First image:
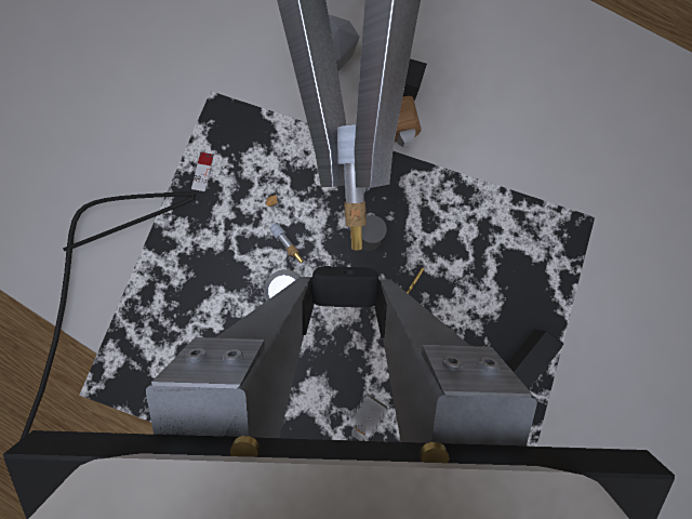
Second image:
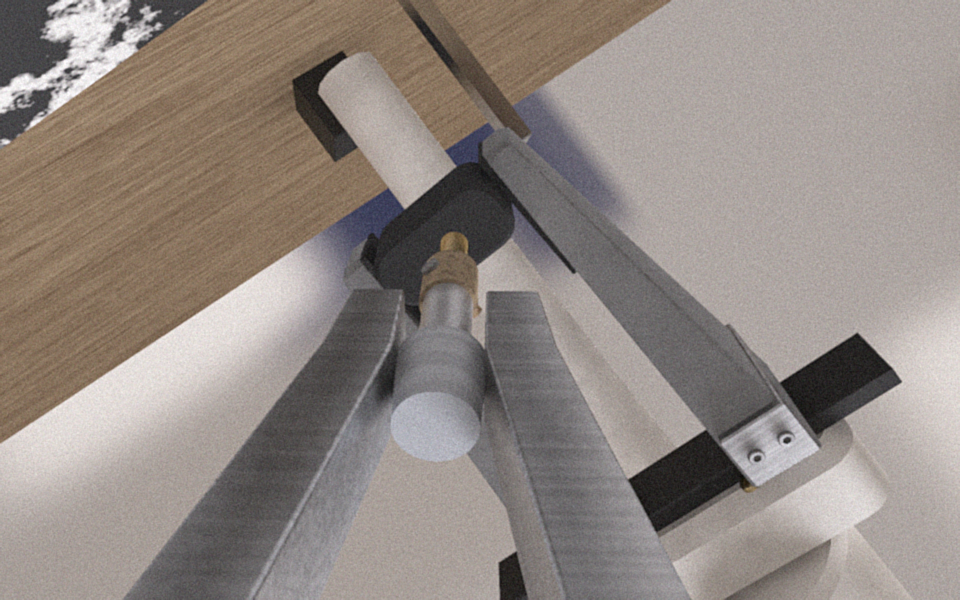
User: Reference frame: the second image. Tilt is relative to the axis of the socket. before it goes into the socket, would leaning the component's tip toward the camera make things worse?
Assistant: yes
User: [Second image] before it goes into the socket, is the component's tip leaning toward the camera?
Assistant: yes
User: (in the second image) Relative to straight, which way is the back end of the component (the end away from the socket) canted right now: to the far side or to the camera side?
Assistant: Far side
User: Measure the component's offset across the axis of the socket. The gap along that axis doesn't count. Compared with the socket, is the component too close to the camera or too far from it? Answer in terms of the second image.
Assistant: Too close
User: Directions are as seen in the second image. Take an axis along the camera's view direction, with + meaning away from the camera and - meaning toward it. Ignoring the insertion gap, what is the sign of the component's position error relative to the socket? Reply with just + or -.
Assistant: -
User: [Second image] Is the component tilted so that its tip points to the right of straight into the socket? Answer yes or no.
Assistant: yes
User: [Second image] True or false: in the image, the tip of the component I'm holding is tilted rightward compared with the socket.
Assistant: True
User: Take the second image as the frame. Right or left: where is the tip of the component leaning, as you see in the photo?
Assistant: right
